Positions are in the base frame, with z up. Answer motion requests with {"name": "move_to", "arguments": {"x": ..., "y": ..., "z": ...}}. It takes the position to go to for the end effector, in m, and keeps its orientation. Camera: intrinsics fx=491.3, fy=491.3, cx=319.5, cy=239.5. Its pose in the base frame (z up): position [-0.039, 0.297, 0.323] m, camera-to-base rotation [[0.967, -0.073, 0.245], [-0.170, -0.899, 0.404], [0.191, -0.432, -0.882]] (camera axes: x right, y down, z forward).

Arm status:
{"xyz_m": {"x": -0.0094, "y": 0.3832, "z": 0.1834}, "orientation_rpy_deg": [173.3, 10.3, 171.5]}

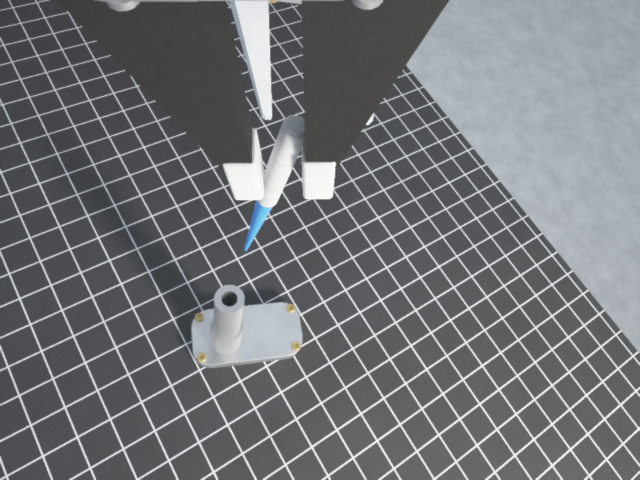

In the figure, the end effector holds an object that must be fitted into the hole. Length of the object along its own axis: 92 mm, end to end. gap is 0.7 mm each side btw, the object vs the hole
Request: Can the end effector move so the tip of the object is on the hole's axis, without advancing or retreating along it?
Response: {"name": "move_to", "arguments": {"x": -0.0163, "y": 0.3739, "z": 0.1834}}
